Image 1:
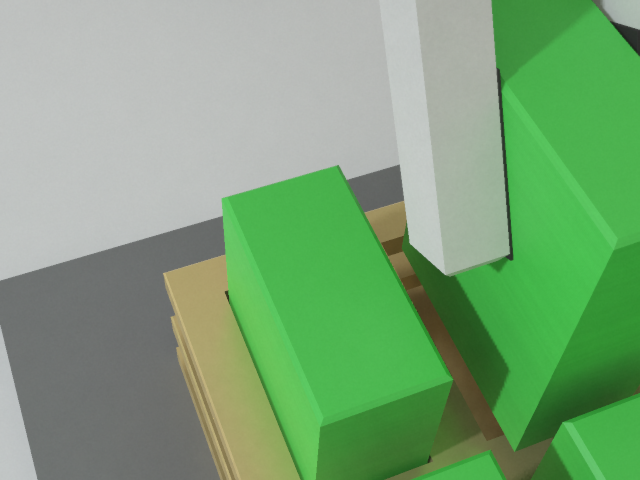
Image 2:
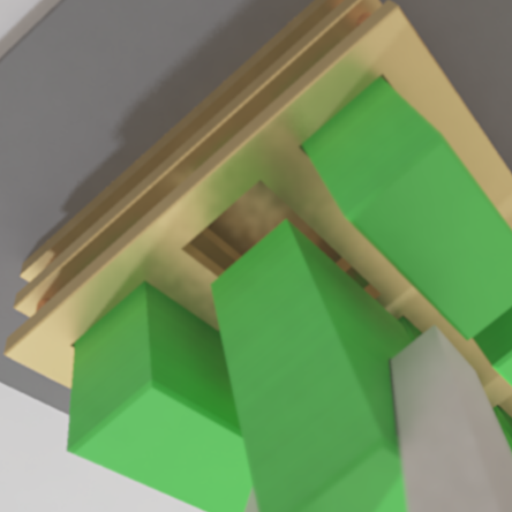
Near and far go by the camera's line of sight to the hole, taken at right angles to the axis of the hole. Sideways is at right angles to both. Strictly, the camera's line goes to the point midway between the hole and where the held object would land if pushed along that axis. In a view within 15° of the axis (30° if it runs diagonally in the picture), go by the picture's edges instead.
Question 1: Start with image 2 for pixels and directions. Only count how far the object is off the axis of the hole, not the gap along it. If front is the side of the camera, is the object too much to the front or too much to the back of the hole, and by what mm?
Too much to the back, 6 mm.

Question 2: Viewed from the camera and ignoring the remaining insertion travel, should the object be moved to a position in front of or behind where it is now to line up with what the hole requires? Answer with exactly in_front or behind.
in_front

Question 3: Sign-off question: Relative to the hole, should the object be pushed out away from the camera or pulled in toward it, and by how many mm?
In toward the camera, 6 mm

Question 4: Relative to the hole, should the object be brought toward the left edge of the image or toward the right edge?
It should be brought toward the left edge.

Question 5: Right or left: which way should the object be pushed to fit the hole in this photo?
It should be pushed to the left.

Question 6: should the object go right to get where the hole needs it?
no
